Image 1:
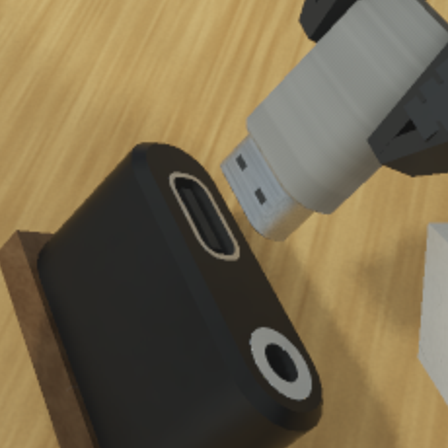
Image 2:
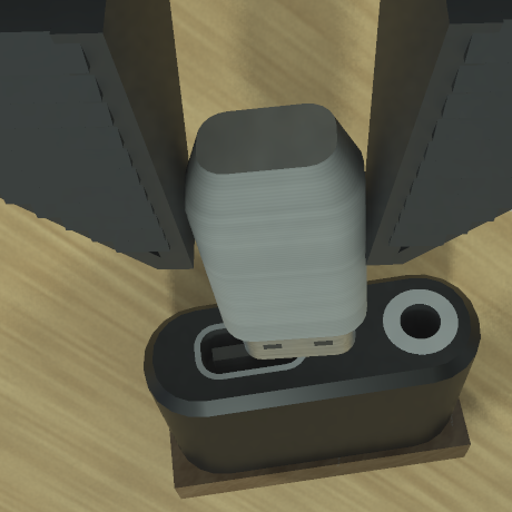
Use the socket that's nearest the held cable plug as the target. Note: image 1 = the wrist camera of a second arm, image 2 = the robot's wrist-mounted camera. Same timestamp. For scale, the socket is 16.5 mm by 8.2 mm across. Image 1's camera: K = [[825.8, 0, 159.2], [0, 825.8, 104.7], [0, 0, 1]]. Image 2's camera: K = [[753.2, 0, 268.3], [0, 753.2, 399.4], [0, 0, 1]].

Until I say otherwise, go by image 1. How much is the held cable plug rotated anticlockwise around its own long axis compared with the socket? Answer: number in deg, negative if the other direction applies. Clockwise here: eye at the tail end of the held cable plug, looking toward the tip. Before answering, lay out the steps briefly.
Across its tip, its midline runs from [230, 164] to [273, 241]
Matched to the socket, that would run from [226, 163] to [277, 242]
So it's rolled about 7° clockwise
Answer: -7

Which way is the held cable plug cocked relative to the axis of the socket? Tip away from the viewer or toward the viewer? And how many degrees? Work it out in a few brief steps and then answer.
If it were straight, the held cable plug would be seen about 64° from end-on
It's seen about 67° from end-on
Its tail end leans 67 - 64 = 3° away from the viewer, so its tip points toward the viewer
Answer: 3 deg toward

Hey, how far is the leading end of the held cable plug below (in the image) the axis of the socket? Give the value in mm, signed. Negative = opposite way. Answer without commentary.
3.6

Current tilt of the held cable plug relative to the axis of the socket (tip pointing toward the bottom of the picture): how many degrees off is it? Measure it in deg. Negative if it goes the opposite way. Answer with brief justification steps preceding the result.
Tip at [251, 201]
30 mm back along its center line: [390, 61]
If it were straight, that would be at [393, 67]
The difference has a component of 5.4 px toward the top of the picture
At about 7.29 px/mm, that's 5.4 / 7.29 = 0.7 mm
Its tail end leans asin(0.7 / 30) = 1° that way, so its tip points toward the bottom of the picture
Answer: 1

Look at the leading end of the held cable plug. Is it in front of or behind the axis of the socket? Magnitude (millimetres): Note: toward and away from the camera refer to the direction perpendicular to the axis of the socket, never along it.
8.8 mm in front
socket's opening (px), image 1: [204, 215]
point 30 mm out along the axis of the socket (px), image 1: [325, 96]
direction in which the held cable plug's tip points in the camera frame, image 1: [-0.61, 0.70, 0.37]
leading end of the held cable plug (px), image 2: [299, 334]
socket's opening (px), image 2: [250, 346]
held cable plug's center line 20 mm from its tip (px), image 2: [285, 251]
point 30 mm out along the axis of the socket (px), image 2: [229, 237]
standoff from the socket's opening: 12.5 mm
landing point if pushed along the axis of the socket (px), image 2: [302, 371]
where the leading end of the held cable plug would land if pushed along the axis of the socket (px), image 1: [200, 249]
